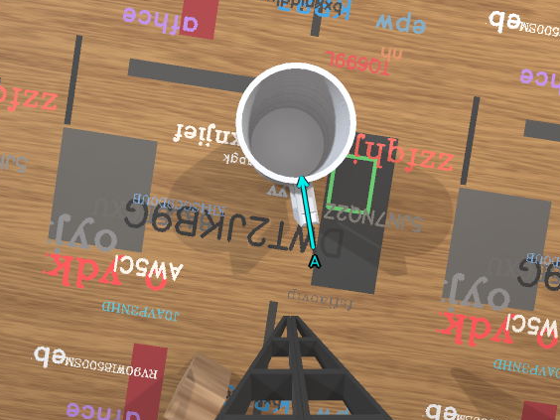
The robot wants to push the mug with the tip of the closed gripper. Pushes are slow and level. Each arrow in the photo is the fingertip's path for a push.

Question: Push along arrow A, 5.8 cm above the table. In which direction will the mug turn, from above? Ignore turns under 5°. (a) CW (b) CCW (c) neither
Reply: c
